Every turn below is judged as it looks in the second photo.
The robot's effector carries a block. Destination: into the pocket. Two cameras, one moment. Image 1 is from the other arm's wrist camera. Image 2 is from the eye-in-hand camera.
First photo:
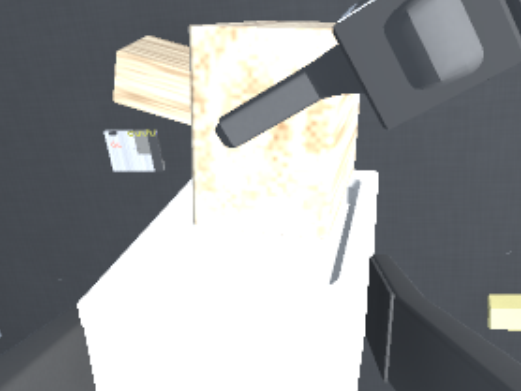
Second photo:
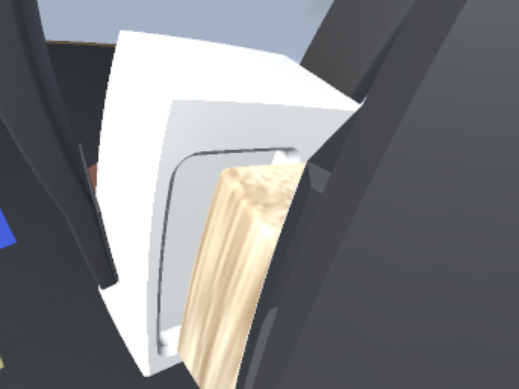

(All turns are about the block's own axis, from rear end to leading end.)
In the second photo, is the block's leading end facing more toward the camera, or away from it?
away
